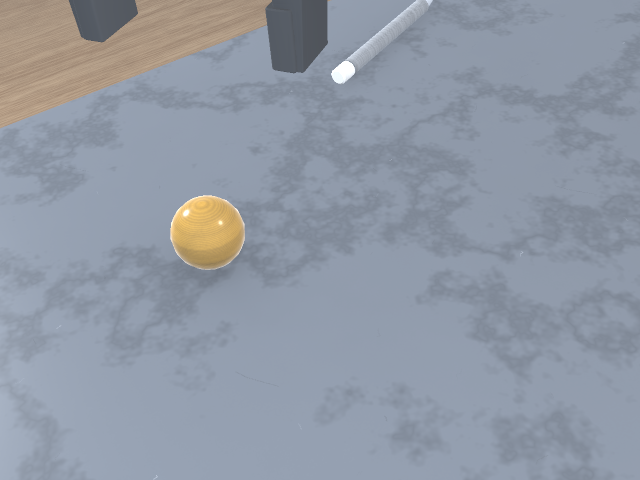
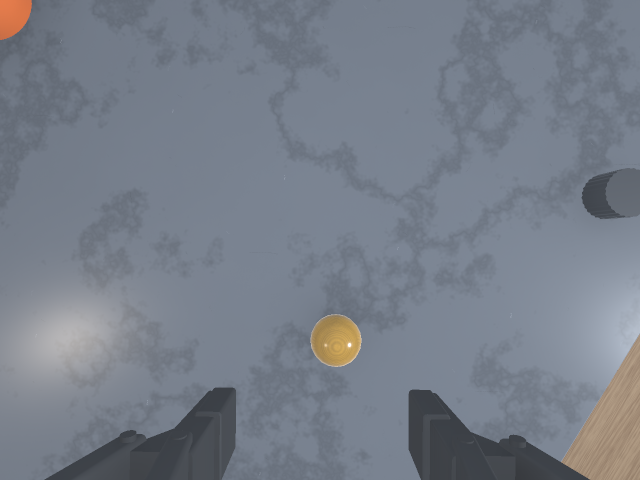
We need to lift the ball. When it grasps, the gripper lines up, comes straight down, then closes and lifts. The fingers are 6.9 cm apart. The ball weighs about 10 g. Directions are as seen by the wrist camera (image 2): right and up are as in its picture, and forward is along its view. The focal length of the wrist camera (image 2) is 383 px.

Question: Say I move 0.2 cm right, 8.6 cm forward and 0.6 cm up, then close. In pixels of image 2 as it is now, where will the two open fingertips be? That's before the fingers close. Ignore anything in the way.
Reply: (270, 343) and (380, 344)

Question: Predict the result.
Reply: It's held firmly, and lifts cleanly.

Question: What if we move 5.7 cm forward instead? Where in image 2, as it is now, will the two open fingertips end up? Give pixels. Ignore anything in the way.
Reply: (258, 369) and (384, 370)

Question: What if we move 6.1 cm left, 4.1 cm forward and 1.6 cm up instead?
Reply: (133, 349) and (268, 350)

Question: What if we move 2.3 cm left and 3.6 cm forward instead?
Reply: (206, 383) and (345, 385)

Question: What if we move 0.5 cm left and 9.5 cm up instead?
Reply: (223, 180) and (395, 181)

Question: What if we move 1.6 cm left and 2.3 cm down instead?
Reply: (197, 476) and (369, 478)

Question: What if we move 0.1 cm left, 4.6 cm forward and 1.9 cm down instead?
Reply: (253, 414) and (386, 415)

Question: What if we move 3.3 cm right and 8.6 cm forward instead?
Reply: (318, 354) and (429, 355)

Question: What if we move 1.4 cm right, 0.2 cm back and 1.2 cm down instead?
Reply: (270, 452) and (445, 454)
